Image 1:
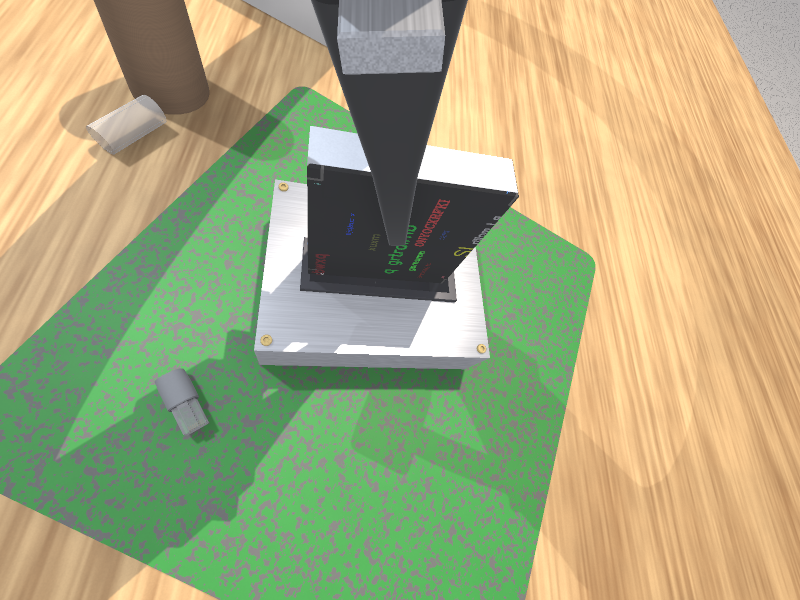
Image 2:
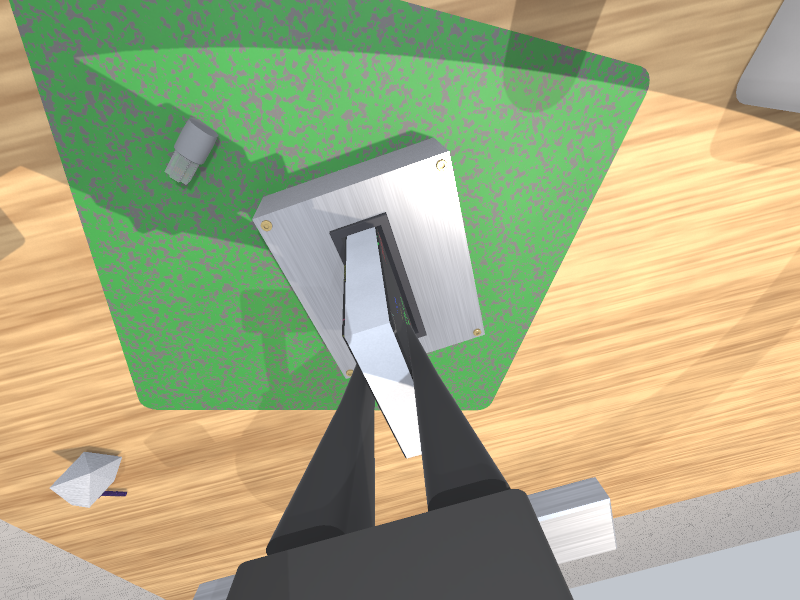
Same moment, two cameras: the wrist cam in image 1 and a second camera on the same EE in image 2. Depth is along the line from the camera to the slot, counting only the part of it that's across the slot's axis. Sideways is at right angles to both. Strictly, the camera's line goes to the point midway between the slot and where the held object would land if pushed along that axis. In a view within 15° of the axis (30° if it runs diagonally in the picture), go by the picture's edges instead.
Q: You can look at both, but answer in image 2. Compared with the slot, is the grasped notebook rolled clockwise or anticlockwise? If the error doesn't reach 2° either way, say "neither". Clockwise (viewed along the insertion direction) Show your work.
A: Across its leading end, its midline runs from [370, 293] to [396, 285]
Matched to the slot, that would run from [370, 293] to [396, 285]
So it's rolled about 0°
So: neither
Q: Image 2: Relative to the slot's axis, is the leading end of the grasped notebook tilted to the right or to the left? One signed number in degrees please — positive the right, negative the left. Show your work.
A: Leading end at [383, 289]
50 mm back along its center line: [391, 341]
If it were straight, that would be at [394, 343]
The difference has a component of 2.6 px to the left
At about 2.0 px/mm, that's 2.6 / 2.0 = 1.3 mm
Its rear end leans asin(1.3 / 50) = 1° that way, so its leading end points to the right
So: +1
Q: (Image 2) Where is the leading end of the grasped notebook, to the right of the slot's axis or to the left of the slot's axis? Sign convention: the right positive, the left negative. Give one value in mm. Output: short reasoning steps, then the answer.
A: Leading end at [383, 289], slot at [384, 290]
Gap along the axis ≈ 4.3 mm
Pushed straight in, it lands at [382, 285]
Its miss has a component of 0.6 px to the left
Scale that way ≈ 1.59 px/mm
Offset = 0.6 / 1.59 = 0.4 mm
So: -0.4
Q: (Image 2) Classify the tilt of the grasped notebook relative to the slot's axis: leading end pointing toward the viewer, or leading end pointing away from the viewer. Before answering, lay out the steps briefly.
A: If it were straight, the grasped notebook would be seen about 34° from end-on
It's seen about 32° from end-on
Its rear end leans 34 - 32 = 2° toward the viewer, so its leading end points away from the viewer
So: away
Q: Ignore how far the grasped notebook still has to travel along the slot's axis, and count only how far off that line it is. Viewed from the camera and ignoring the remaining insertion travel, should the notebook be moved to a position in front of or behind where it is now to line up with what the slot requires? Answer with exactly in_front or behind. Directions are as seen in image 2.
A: behind
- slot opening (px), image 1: [382, 269]
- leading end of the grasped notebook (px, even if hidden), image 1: [378, 265]
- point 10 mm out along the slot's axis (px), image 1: [386, 262]
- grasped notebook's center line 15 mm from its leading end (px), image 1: [382, 253]
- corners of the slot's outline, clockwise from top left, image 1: [312, 244], [446, 259], [449, 292], [309, 281]
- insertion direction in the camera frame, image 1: [-0.27, 0.37, 0.89]
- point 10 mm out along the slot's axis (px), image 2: [386, 299]
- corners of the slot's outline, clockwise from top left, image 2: [340, 238], [380, 224], [418, 332], [386, 343]
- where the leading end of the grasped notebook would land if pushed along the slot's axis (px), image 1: [376, 268]
